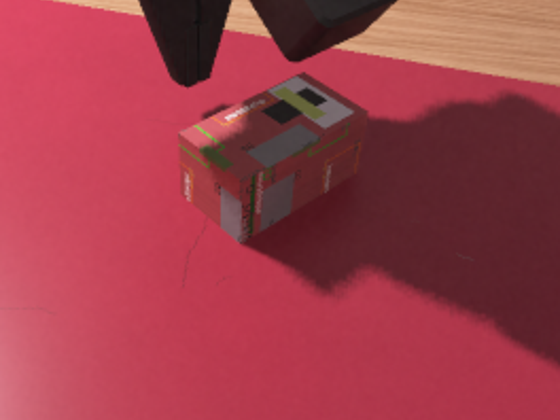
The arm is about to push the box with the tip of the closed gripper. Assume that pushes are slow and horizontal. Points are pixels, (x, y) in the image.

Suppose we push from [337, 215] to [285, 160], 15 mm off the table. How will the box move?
It slides along with almost no turn.
